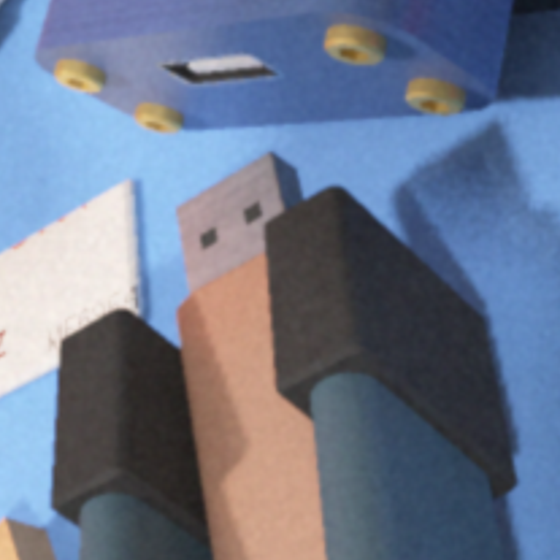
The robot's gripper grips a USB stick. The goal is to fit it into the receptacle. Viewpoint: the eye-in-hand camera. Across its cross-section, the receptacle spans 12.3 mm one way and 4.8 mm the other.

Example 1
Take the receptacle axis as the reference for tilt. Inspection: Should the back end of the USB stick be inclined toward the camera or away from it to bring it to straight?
The back end should be inclined 23.8° away from the camera.

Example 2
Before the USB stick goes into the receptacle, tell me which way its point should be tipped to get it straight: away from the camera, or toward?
Toward

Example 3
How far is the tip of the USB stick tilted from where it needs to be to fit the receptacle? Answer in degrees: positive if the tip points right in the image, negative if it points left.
-19.4°

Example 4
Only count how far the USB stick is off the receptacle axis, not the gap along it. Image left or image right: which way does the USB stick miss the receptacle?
Image right

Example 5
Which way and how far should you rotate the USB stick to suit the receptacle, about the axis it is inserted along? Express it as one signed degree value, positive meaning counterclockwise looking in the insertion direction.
+4.8°

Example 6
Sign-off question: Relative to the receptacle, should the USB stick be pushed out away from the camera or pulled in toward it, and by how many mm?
In toward the camera, 3.0 mm

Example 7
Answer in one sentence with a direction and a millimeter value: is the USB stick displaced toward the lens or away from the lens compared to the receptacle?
It is displaced 3.0 mm away from the lens.
